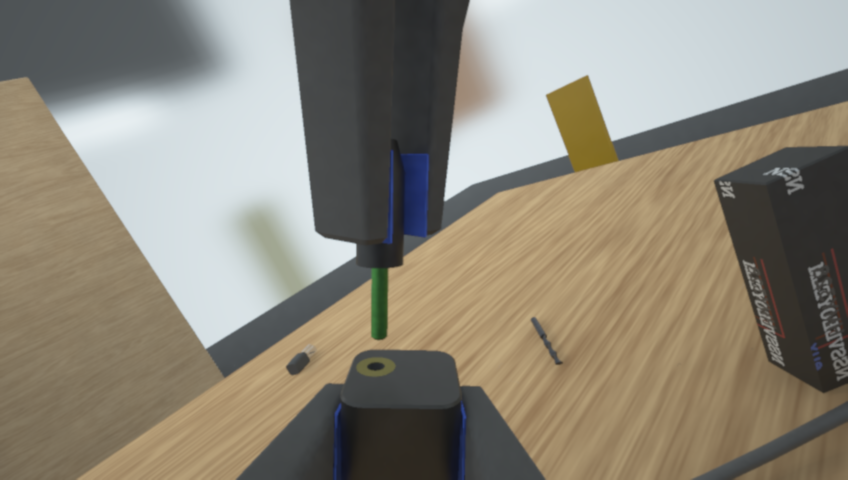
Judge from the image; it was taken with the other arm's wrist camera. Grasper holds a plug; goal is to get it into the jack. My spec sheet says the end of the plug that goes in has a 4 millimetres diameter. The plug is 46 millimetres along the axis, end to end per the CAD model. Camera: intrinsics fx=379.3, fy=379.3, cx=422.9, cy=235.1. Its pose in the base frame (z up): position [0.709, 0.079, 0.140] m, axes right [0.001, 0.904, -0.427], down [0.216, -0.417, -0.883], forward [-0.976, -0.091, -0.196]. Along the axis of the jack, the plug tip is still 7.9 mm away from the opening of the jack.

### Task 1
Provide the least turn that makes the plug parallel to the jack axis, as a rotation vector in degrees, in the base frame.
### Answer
[0, 2, -1]

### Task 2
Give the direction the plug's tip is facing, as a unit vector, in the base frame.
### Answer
[0.10, -0.45, -0.89]

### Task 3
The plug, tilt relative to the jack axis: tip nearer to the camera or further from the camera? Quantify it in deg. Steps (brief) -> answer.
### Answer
Tip at (379, 338)
20 mm back along its center line: (380, 255)
If it were straight, that would be at (379, 255)
The difference has a component of 0.6 px further from the camera
At about 0.87 px/mm, that's 0.6 / 0.87 = 0.7 mm
Its back end leans asin(0.7 / 20) = 2° that way, so its tip points nearer to the camera
Answer: 2° nearer

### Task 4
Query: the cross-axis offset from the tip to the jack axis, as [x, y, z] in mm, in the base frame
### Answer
[-1.1, -0.8, 0.3]

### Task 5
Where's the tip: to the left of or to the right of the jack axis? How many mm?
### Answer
0.8 mm right

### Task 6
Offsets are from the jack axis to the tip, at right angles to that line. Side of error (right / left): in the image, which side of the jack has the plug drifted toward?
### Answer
Right

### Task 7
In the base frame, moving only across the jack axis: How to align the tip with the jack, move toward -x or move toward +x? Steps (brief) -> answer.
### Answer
Move to the right ≈ -0.8 mm, along [-0.11, 0.88, -0.45]
Move further from the camera ≈ 1.2 mm, along [-0.99, -0.13, -0.01]
x: -0.8 × -0.11 + 1.2 × -0.99 = -1.1 mm
Answer: -x
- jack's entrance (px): (375, 366)
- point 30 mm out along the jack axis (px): (376, 245)
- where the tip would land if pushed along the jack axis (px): (379, 368)
